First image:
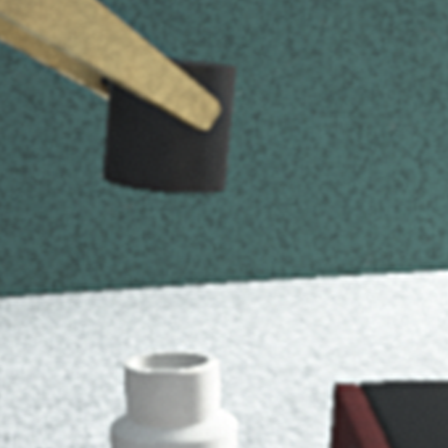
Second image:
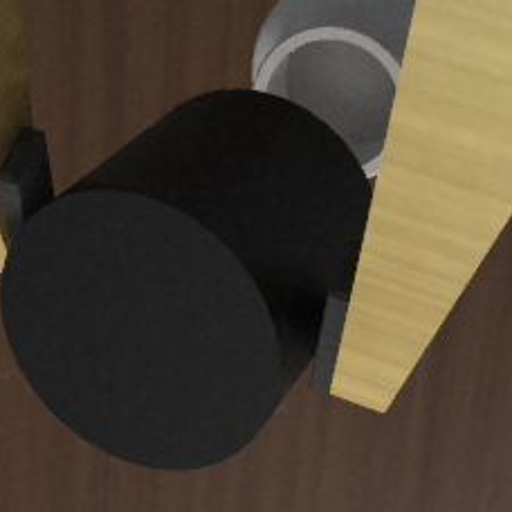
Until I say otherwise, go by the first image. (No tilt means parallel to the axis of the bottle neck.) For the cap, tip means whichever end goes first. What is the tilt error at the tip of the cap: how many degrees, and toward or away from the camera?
6° away from the camera
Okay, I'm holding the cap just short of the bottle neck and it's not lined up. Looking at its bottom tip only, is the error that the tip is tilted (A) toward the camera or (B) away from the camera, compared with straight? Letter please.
B
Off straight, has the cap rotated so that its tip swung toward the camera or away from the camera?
Away from the camera
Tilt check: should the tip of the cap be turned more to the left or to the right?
right
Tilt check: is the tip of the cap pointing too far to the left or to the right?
left
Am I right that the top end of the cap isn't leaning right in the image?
No
